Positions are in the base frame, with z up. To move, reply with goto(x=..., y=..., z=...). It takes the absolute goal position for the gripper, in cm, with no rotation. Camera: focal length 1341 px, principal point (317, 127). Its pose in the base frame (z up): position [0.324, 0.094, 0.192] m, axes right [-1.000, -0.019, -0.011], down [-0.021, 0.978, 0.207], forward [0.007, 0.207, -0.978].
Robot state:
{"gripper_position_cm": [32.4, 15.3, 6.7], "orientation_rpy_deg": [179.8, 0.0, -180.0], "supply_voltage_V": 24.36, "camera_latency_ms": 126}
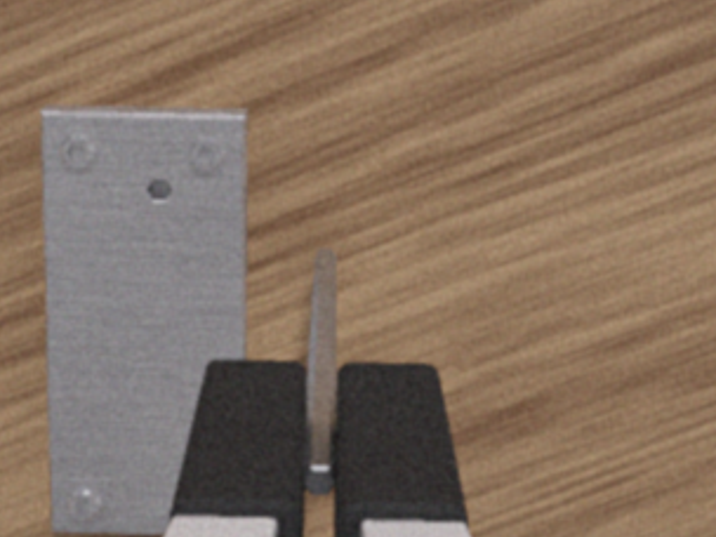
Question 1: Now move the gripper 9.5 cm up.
goto(x=32.4, y=15.3, z=16.2)

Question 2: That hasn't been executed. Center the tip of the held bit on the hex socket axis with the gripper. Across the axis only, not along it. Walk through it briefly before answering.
Now at [32.4, 15.3, 6.7]
Move by [2.4, -0.9, 0.0]
x: 32.4 + 2.4 = 34.8
y: 15.3 - 0.9 = 14.4
z: 6.7 + 0.0 = 6.7
Answer: goto(x=34.8, y=14.4, z=6.7)

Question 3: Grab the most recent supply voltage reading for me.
24.36 V
